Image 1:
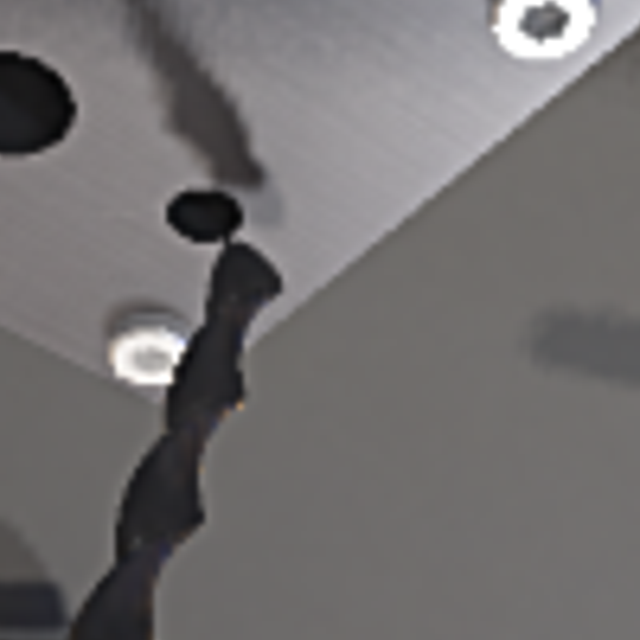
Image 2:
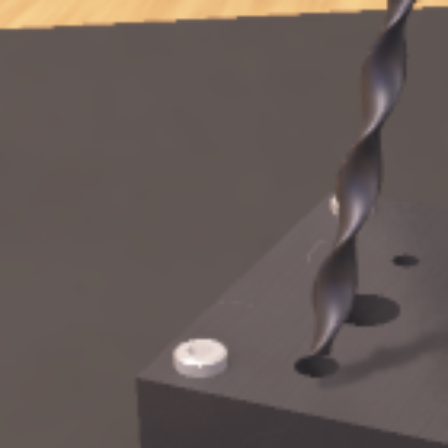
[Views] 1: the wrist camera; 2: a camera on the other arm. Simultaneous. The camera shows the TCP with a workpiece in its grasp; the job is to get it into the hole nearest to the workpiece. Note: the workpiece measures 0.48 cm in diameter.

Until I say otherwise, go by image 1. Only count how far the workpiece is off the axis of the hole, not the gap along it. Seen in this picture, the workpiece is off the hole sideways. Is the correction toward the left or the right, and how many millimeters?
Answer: Toward the left, 3.4 mm
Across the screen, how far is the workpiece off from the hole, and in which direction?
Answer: 3.4 mm to the right
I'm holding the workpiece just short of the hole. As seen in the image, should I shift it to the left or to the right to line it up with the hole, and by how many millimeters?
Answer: To the left, 3.4 mm
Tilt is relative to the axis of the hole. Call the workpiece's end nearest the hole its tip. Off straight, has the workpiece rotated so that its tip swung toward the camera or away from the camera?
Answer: Away from the camera
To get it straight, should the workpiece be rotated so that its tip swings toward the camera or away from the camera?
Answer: Toward the camera
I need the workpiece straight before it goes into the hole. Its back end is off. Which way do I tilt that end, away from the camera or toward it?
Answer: Away from the camera.
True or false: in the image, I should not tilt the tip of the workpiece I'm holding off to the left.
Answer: False
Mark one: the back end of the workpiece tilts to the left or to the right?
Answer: left
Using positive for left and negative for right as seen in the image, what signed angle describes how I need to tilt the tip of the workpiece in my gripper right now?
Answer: 9.3°
